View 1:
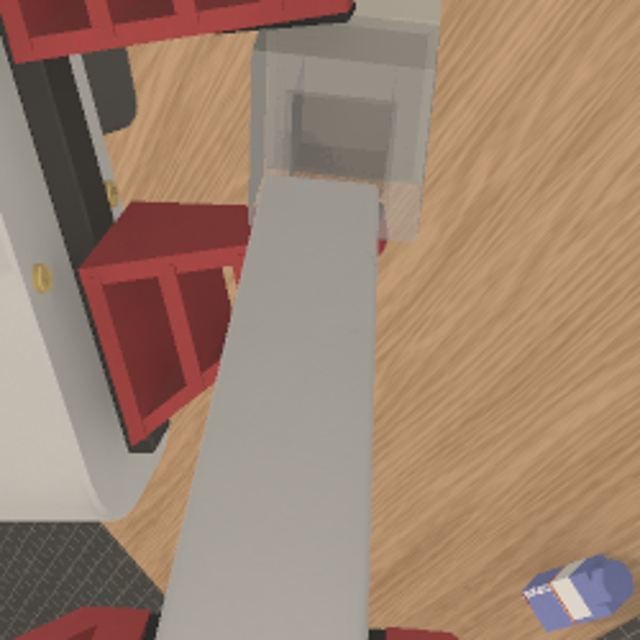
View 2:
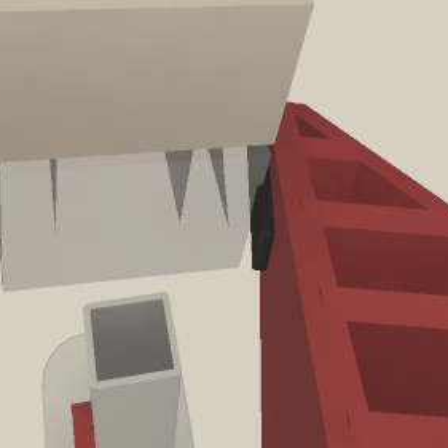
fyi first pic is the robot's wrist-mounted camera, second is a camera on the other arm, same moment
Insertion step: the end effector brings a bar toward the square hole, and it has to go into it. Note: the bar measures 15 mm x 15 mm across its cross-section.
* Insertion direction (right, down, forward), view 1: [0.06, -0.66, 0.75]
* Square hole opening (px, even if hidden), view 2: (111, 185)
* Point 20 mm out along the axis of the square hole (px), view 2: (103, 270)
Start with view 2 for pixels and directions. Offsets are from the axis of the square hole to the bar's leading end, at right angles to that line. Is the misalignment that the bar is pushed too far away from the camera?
Yes
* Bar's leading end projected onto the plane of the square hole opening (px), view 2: (153, 179)
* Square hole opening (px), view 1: (338, 150)
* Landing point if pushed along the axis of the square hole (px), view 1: (343, 115)
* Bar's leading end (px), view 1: (318, 236)
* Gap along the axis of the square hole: 42.0 mm
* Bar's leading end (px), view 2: (131, 338)
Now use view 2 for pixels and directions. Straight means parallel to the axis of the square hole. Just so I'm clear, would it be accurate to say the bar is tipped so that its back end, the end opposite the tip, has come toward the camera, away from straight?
No
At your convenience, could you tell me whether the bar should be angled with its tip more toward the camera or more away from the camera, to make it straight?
Away
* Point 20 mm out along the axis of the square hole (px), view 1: (326, 205)
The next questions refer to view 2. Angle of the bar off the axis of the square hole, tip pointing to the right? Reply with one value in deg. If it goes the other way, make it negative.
-4
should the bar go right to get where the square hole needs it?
no
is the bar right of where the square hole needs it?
yes
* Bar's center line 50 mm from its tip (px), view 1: (295, 422)
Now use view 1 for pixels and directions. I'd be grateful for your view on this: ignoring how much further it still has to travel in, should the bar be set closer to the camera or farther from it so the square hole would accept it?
farther
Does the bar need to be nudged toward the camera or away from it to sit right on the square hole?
Away from it
